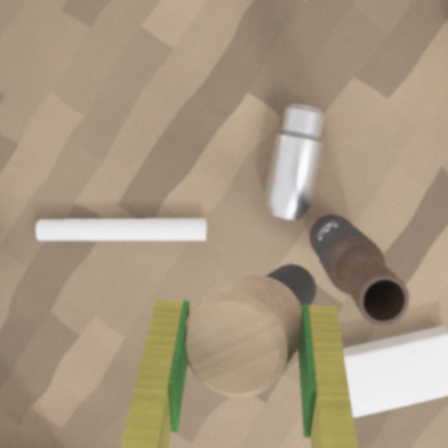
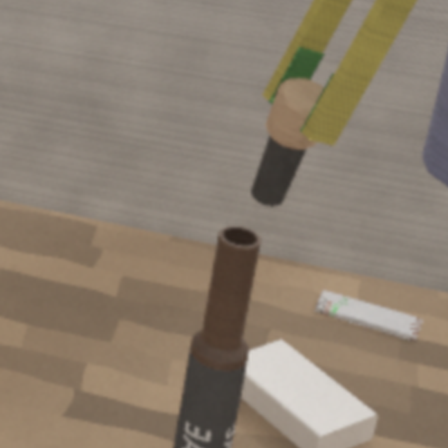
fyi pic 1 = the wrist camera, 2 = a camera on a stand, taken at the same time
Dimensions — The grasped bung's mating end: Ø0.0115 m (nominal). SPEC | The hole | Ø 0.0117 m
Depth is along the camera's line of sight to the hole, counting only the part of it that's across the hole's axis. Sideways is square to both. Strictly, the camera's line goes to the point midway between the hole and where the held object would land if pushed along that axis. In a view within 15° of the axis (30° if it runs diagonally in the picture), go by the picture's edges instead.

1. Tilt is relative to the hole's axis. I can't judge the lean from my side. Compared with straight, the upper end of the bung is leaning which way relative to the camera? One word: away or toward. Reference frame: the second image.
toward

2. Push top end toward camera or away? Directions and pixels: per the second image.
away

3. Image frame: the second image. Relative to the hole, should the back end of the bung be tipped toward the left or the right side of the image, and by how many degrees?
Toward the left side, 8 degrees

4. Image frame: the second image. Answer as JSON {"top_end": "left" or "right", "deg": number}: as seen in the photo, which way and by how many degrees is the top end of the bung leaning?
{"top_end": "right", "deg": 8}

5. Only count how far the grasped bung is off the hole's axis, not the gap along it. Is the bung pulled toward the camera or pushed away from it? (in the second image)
pulled

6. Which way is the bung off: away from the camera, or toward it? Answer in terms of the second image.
toward

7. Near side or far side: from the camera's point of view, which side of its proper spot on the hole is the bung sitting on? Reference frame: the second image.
Near side

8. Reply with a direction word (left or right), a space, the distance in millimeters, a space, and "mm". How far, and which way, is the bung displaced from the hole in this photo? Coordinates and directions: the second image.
right 6.1 mm

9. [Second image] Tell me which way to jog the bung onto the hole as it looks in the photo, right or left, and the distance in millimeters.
Left, 6.1 millimeters

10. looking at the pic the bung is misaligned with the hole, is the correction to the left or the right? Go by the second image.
to the left
